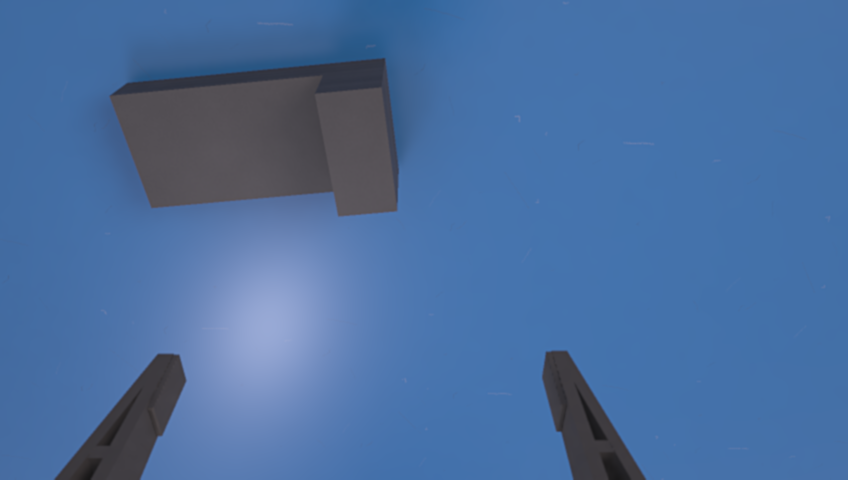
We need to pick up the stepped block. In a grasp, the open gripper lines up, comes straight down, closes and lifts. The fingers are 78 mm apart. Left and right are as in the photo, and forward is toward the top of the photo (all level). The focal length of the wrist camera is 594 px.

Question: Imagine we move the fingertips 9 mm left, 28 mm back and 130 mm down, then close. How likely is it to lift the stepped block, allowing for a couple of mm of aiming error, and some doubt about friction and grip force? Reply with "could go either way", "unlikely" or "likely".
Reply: could go either way
